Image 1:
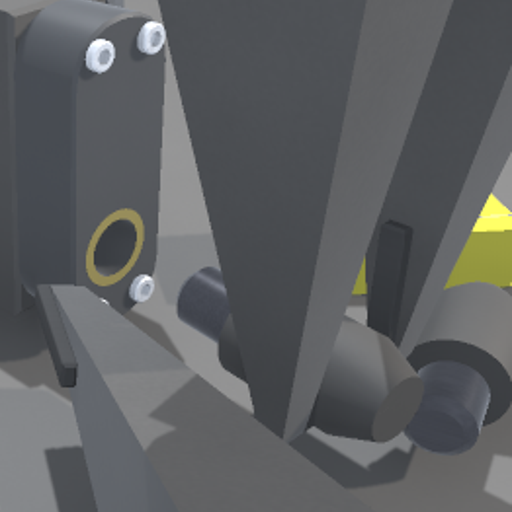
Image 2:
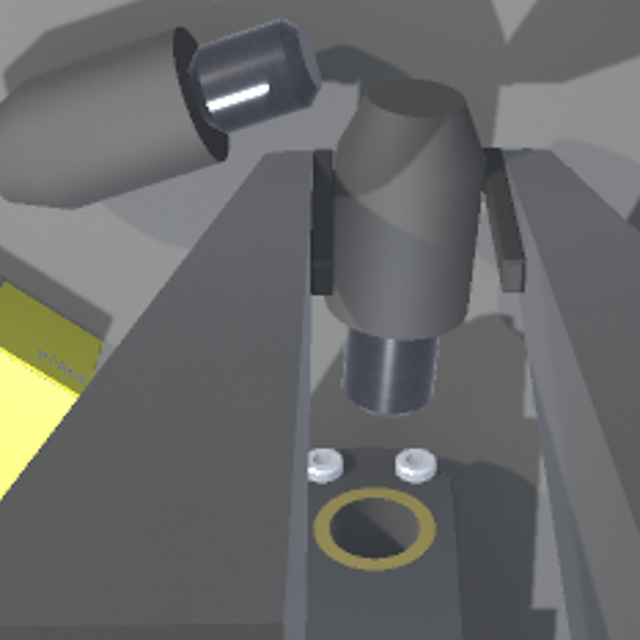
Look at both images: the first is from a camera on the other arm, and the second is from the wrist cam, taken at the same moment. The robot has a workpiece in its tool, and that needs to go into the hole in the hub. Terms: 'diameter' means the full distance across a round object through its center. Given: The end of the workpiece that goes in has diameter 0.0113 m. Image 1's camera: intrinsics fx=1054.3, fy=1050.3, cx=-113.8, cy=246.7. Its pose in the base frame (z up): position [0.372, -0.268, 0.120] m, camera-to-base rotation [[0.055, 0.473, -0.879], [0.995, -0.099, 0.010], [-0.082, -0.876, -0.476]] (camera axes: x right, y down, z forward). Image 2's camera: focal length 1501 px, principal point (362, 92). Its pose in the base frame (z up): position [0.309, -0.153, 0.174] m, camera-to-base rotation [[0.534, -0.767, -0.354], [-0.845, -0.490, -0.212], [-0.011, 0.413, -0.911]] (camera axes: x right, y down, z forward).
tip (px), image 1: (193, 291)
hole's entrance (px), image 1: (115, 247)
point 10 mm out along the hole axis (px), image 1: (155, 266)
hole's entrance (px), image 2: (374, 527)
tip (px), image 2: (386, 398)
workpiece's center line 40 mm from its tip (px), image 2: (416, 103)
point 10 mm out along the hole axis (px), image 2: (374, 465)
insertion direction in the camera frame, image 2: [0.01, 0.91, 0.41]
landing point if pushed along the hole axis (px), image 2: (386, 525)
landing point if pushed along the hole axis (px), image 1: (109, 251)

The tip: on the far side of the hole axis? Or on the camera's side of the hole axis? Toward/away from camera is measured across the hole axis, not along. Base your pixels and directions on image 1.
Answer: camera's side

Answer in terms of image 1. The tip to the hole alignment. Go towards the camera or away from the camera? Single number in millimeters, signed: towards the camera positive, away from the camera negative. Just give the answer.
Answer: -1

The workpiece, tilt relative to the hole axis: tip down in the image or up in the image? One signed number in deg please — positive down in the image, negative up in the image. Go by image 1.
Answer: -4

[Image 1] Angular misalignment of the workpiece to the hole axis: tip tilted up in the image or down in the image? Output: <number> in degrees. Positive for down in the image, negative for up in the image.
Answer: -4

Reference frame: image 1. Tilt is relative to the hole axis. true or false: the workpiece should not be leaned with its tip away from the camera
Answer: true

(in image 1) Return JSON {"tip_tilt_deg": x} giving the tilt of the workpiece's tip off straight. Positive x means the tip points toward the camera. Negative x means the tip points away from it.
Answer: {"tip_tilt_deg": -3}

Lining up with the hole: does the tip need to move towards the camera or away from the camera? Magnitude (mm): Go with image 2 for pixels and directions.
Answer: 0 mm

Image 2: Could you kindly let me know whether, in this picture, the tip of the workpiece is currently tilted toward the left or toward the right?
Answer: The tip is tilted toward the left.

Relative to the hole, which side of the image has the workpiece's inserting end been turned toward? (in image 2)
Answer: Left
